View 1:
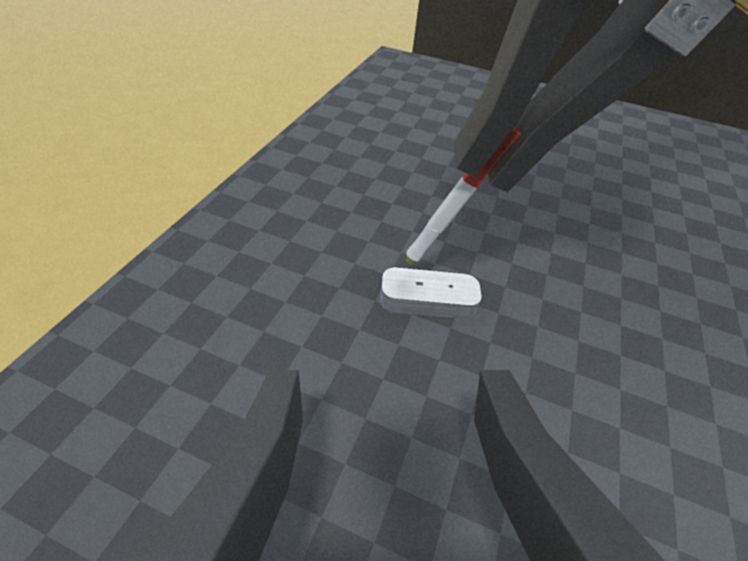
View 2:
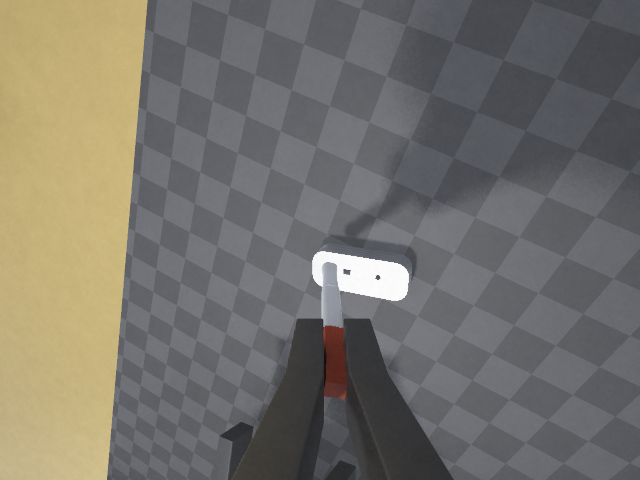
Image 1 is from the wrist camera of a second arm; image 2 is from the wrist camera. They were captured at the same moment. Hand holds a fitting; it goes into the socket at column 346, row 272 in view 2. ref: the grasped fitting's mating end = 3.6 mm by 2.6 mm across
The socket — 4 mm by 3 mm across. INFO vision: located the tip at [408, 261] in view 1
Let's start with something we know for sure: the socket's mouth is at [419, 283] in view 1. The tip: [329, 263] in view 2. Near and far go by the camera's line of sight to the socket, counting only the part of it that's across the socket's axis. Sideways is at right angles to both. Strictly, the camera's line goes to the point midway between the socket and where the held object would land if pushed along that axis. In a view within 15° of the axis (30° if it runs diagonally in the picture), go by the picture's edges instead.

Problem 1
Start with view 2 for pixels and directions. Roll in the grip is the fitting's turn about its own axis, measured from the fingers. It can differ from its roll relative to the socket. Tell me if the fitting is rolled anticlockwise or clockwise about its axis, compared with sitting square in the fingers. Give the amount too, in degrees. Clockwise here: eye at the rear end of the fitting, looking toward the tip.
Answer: Unclear from this view: probably between 46 degrees clockwise and 5 degrees clockwise. I'd look again from closer, or from another side.
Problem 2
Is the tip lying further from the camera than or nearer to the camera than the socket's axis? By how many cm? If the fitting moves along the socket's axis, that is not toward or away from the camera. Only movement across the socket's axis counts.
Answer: nearer, 0.3 cm
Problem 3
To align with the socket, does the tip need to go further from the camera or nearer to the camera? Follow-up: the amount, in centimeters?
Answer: further, 0.3 cm
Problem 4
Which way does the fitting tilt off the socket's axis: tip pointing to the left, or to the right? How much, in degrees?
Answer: left, 18 degrees
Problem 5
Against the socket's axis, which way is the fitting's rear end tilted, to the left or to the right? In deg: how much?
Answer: right, 18 degrees
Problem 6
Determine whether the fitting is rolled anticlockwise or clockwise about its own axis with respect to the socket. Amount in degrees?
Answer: Unclear from this view: somewhere between 44 degrees clockwise and 3 degrees clockwise. I'd look again from closer, or from another side.
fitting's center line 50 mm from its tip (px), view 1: [462, 192]
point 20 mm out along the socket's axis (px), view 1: [425, 256]
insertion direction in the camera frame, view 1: [-0.08, 0.68, 0.73]
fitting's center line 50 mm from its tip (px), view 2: [332, 322]
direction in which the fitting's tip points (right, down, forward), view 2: [0.00, -0.40, 0.92]
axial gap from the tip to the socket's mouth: 0.8 cm
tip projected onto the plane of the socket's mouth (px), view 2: [334, 257]
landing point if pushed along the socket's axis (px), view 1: [406, 272]
